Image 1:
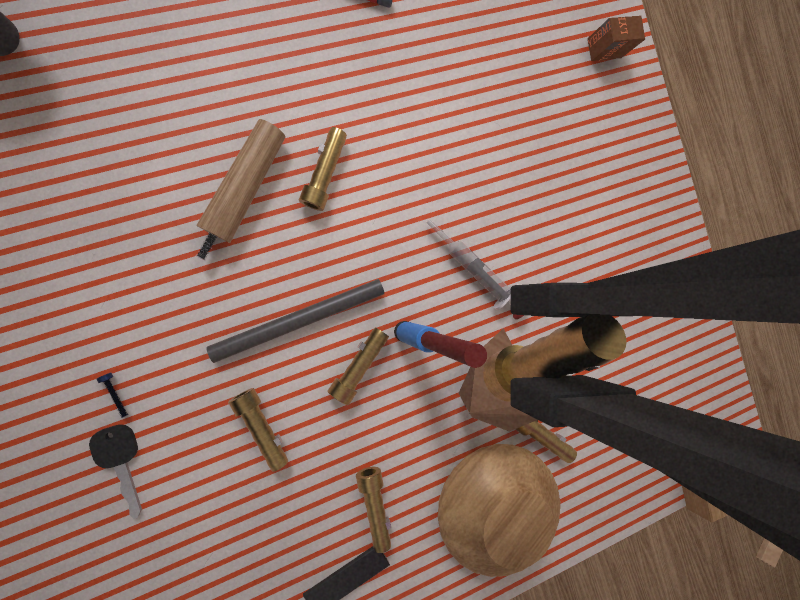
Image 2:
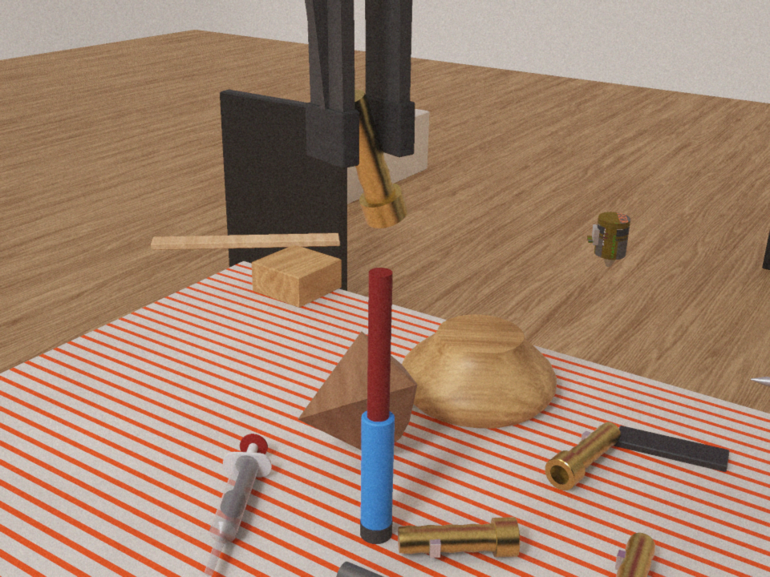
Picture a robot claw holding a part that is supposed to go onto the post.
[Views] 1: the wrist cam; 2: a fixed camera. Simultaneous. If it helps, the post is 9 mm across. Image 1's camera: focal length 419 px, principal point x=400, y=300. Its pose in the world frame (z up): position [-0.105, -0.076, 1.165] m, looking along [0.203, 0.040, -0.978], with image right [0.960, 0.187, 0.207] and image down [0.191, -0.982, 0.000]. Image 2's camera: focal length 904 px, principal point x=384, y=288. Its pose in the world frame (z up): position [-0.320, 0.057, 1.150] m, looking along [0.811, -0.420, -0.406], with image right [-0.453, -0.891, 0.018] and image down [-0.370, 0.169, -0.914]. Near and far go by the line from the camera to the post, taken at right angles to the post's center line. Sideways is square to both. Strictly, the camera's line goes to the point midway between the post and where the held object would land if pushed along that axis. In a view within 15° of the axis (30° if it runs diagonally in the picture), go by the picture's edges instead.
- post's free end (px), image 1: x=475, y=355
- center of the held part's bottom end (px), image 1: x=506, y=376
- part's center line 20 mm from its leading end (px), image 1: x=537, y=363
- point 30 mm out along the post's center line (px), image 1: x=514, y=368
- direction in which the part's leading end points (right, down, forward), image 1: [-0.20, 0.35, 0.92]
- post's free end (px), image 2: x=380, y=272
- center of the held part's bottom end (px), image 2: x=387, y=216
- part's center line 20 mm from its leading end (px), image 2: x=372, y=170
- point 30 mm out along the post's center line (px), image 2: x=382, y=195
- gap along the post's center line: 20.8 mm
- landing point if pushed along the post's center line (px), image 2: x=385, y=268
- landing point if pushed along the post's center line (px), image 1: x=480, y=366

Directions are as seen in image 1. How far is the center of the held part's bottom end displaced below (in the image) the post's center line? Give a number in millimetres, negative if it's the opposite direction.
3.1

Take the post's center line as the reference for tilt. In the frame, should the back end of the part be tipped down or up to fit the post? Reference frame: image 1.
down

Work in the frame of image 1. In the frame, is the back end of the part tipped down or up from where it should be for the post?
up

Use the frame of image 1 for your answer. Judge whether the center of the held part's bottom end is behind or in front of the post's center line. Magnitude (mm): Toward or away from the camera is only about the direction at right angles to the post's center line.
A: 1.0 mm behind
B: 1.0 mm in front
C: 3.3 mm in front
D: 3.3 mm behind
D
